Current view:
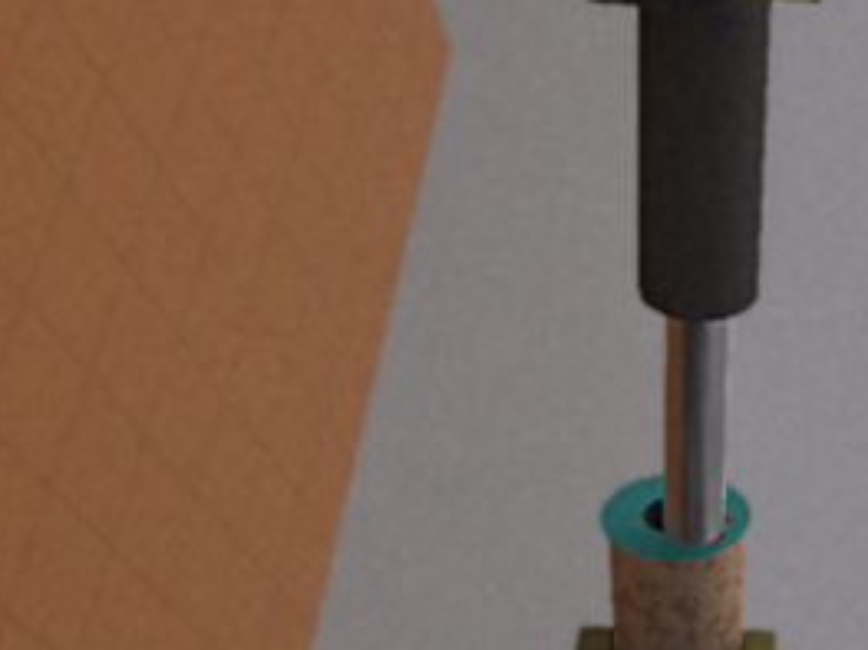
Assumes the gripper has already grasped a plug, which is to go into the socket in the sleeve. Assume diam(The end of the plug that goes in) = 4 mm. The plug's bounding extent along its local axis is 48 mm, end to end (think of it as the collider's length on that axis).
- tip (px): (693, 532)
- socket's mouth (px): (675, 515)
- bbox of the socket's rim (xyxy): [642, 496, 708, 534]
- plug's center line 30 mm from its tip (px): (702, 100)
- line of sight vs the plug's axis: 52.6°
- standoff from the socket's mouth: 0.6 mm
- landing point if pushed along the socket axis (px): (693, 539)
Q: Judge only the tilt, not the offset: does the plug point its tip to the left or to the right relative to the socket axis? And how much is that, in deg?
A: left, 1.7°
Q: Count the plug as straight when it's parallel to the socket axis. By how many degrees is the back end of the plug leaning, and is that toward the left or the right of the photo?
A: 1.7°, toward the right.
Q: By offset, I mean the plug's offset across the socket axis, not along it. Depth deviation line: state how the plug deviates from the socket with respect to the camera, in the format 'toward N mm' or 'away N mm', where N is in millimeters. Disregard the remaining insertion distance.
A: toward 2.8 mm
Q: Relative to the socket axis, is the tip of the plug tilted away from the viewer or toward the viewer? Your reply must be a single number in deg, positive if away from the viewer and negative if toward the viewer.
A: 1.6
